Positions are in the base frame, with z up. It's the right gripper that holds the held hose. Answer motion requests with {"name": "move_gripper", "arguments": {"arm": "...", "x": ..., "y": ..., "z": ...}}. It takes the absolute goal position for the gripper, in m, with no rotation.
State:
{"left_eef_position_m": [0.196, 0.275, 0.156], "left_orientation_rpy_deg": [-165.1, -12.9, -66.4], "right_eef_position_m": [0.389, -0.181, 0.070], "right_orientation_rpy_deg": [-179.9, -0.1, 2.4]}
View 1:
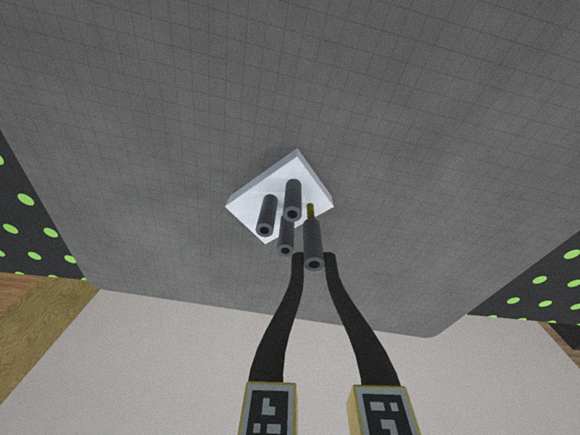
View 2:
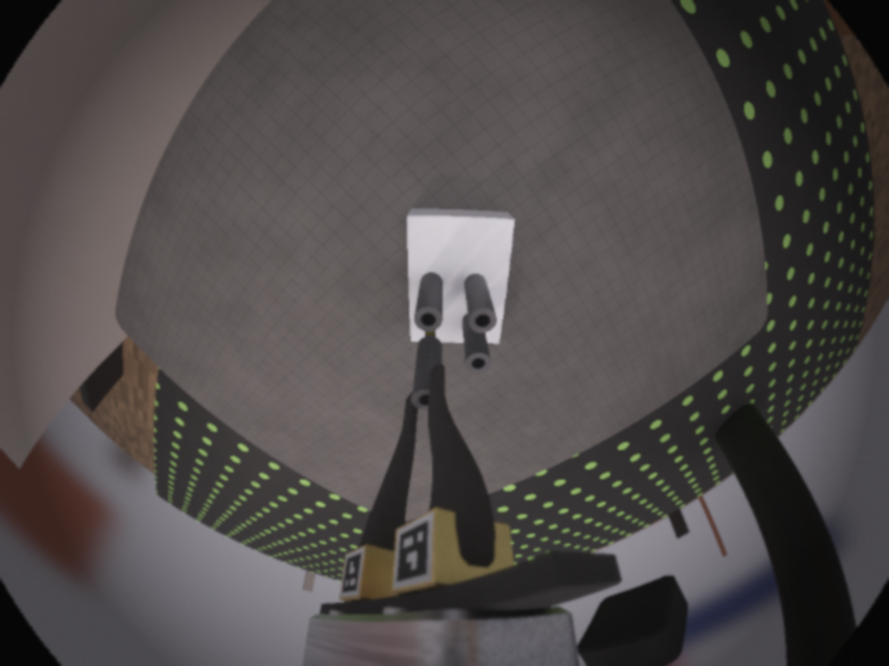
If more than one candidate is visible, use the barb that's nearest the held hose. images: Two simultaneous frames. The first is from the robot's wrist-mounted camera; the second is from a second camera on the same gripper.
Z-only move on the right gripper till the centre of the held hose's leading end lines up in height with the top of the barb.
{"name": "move_gripper", "arguments": {"arm": "right", "x": 0.389, "y": -0.181, "z": 0.064}}
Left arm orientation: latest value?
[-165.1, -12.9, -66.4]
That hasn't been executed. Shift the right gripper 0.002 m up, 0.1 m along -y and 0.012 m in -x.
{"name": "move_gripper", "arguments": {"arm": "right", "x": 0.377, "y": -0.281, "z": 0.072}}
